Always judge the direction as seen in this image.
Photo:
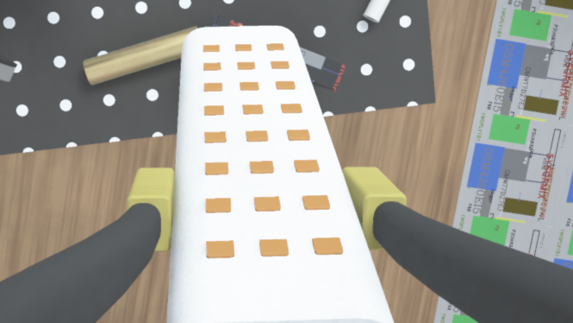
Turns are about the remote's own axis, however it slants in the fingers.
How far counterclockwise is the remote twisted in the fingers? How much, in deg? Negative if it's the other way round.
+2
